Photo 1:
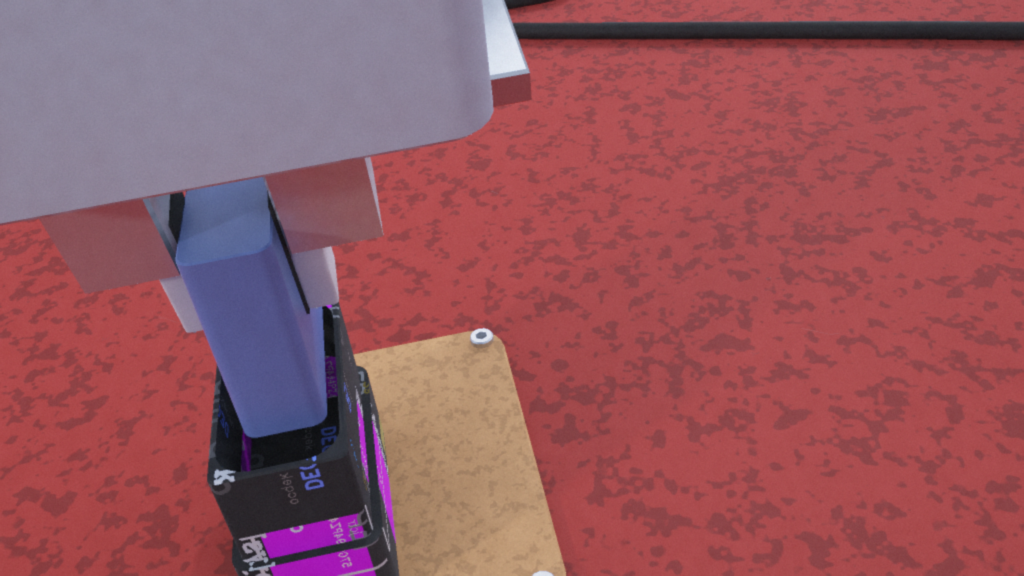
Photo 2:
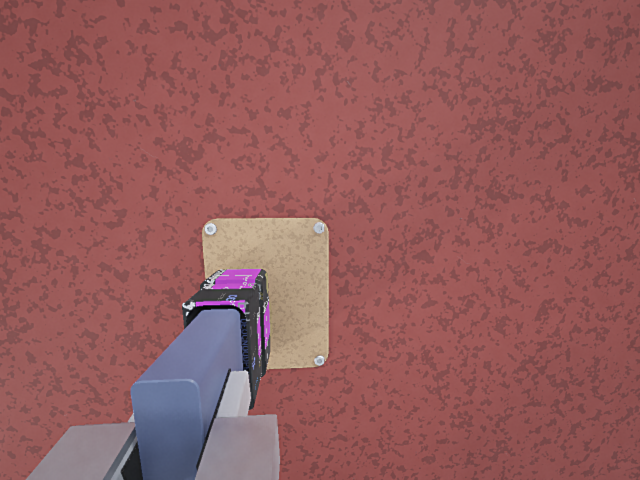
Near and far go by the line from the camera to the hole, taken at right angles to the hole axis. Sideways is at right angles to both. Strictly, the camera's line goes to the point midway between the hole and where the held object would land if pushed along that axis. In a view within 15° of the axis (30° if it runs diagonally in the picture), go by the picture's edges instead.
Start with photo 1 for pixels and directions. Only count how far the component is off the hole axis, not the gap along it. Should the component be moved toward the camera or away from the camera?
toward the camera
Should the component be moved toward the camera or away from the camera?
toward the camera
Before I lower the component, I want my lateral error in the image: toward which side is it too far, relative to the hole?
The right.
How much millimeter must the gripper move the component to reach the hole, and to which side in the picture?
2.4 mm to the left
